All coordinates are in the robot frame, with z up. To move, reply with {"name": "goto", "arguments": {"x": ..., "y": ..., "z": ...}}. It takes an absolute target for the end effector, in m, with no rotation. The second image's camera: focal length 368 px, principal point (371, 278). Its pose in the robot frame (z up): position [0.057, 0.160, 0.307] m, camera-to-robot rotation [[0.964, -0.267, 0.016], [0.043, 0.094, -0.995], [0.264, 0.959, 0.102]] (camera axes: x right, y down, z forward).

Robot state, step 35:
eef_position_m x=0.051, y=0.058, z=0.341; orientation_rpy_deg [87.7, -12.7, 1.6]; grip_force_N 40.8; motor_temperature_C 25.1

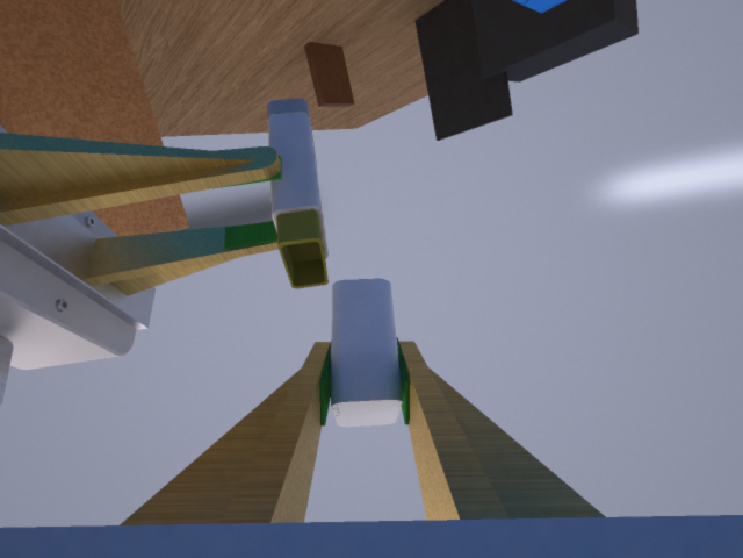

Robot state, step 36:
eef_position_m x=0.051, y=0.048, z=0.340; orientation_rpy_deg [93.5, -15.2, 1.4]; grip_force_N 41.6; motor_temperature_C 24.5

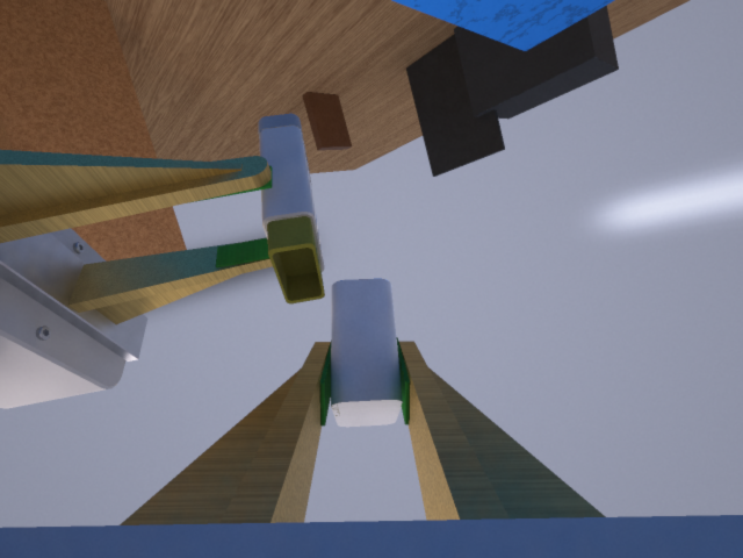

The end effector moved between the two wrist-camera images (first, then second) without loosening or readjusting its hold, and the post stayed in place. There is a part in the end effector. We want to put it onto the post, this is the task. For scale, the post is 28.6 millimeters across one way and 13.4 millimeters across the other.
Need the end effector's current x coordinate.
0.051
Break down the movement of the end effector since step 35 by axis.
x=0.000, y=-0.010, z=-0.001
